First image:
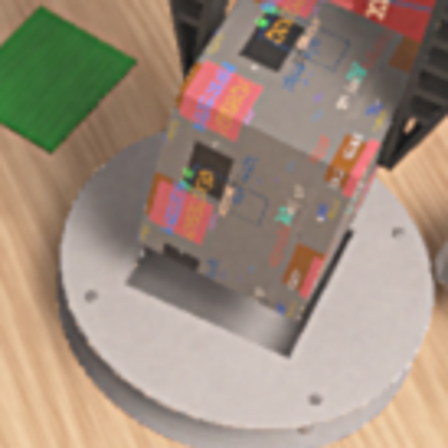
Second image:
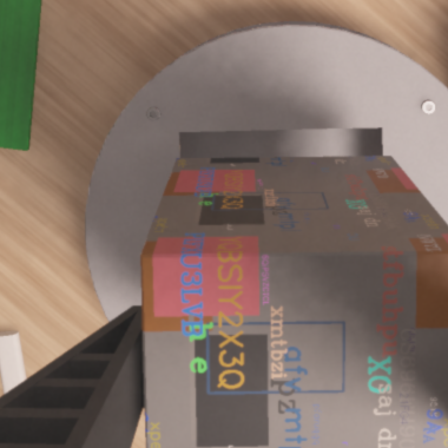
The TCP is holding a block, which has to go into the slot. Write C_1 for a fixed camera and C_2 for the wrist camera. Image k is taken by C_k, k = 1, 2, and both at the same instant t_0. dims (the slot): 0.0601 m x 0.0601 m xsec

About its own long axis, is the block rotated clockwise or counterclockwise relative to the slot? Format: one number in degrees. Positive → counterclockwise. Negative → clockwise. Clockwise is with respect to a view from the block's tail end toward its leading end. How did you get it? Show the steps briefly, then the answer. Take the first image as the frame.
Across its leading end, its midline runs from (174, 181) to (331, 259)
Matched to the slot, that would run from (173, 182) to (331, 258)
So it's rolled about 1° clockwise
=> -1

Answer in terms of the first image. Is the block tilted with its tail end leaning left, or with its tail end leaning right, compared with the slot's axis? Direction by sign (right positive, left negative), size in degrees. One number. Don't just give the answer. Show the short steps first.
Leading end at (251, 220)
50 mm back along its center line: (287, 124)
If it were straight, that would be at (279, 120)
The difference has a component of 8.7 px right
At about 3.31 px/mm, that's 8.7 / 3.31 = 2.6 mm
Its tail end leans asin(2.6 / 50) = 3° that way, so its leading end points left
=> 3

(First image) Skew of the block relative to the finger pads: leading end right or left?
Left

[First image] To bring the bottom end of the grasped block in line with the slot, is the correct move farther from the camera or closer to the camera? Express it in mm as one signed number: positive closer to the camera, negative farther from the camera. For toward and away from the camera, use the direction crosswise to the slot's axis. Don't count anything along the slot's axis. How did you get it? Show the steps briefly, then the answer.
The first image: leading end at (251, 220), slot at (241, 256)
The second image: leading end at (284, 260), slot at (282, 228)
Let g be the gap along the axis, d the offset away from the first image's camera, and s the offset to the right in the first image
s ≈ 0.2 mm
In the first image it looks 12.3 mm out along the axis: 0.6 g + 0.8 d = 12.3
In the second image it looks 8.4 mm out along the axis: 0.31 g - 0.92 d - 0.23 s = 8.4
Solving: g = 22.6 mm, d = -1.6 mm
=> -1.6

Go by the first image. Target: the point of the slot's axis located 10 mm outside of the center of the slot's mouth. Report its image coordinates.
(246, 239)

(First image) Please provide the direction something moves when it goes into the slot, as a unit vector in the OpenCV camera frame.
[-0.04, 0.57, 0.82]

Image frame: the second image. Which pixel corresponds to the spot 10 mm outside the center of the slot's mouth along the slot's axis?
(282, 239)

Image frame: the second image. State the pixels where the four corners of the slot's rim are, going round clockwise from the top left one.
(178, 132), (382, 127), (385, 323), (187, 325)

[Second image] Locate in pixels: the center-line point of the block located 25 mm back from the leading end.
(289, 296)

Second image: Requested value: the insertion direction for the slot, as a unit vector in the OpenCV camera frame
[0.05, -0.12, 0.99]

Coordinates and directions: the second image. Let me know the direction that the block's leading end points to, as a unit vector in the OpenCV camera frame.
[0.00, -0.11, 0.99]

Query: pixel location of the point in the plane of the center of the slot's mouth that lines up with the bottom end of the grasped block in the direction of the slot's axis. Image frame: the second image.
(284, 233)

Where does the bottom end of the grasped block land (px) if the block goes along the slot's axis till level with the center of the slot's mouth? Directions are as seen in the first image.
(241, 260)
